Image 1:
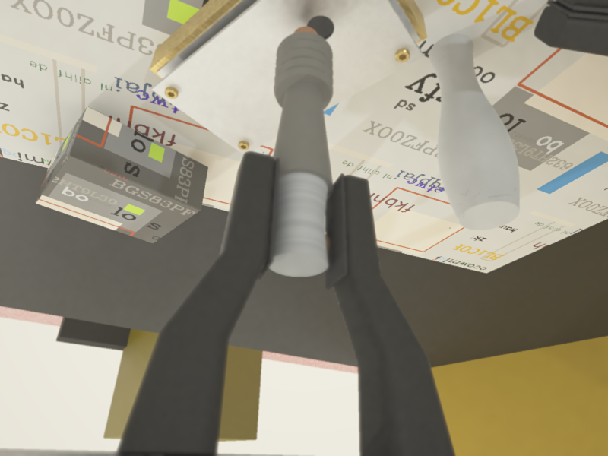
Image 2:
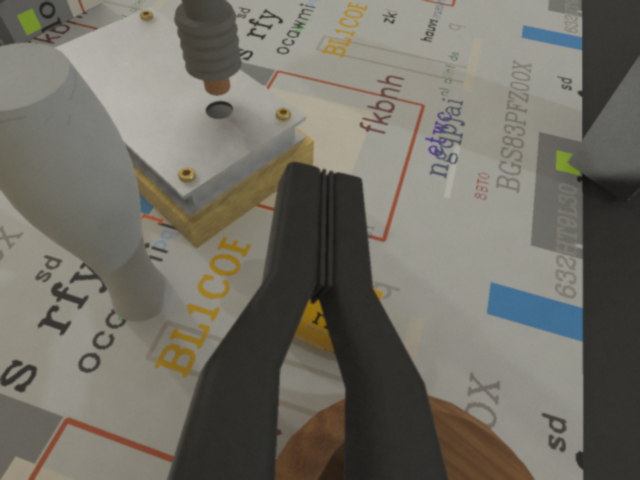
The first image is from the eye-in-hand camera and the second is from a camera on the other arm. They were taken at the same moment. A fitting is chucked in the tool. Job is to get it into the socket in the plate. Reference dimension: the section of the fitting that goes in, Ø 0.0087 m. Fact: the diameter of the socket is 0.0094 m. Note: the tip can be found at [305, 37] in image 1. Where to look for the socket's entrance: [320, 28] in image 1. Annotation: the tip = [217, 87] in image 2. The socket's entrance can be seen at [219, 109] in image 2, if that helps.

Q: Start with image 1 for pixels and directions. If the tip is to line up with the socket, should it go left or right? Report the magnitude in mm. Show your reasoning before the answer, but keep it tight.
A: Tip at [305, 37], socket at [320, 28]
Gap along the axis ≈ 5.1 mm
Pushed straight in, it lands at [305, 27]
Its miss has a component of 14.9 px left
Scale that way ≈ 2.98 px/mm
Offset = 14.9 / 2.98 = 5.0 mm
Answer: right, 5.0 mm
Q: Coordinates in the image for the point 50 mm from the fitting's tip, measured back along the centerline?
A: [301, 158]
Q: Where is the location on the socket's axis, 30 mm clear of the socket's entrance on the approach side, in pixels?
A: [320, 92]
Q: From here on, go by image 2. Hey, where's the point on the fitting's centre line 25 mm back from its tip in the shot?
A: [205, 16]
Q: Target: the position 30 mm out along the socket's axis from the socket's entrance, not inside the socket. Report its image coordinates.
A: [204, 27]
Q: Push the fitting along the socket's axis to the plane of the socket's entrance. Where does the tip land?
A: [219, 100]
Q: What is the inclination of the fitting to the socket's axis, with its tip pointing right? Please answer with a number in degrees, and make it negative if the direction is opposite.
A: 0
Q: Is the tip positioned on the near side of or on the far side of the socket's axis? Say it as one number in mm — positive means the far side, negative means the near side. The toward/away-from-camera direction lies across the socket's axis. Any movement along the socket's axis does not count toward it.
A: 5.0
